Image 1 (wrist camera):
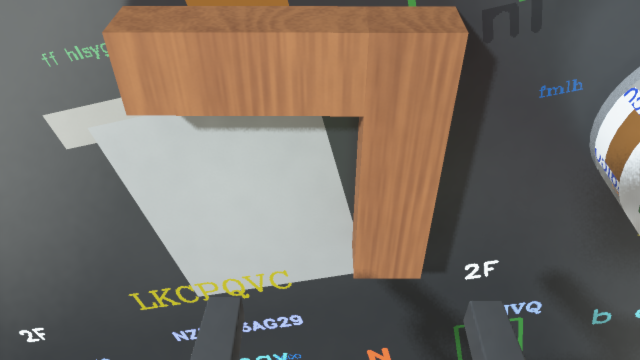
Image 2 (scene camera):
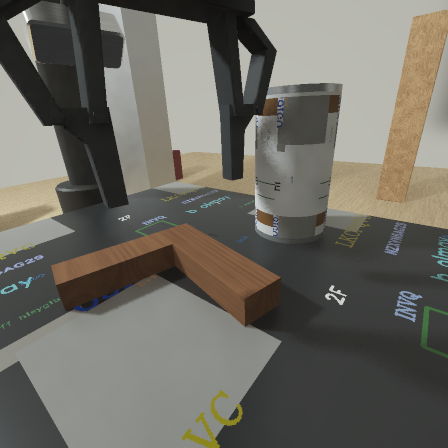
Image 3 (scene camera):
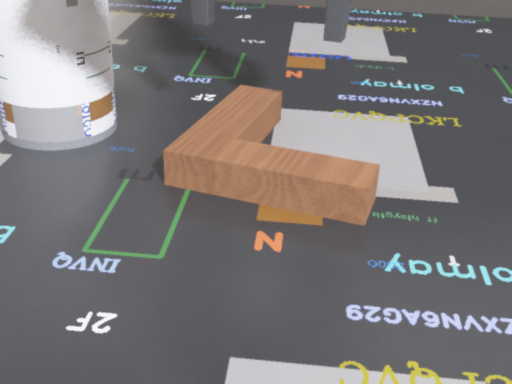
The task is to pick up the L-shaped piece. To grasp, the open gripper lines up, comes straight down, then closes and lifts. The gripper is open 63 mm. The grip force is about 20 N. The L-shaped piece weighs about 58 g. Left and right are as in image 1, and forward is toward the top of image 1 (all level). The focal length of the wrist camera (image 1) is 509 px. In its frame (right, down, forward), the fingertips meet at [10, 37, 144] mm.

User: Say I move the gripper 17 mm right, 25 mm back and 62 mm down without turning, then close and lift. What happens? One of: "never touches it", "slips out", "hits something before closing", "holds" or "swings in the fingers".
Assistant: holds
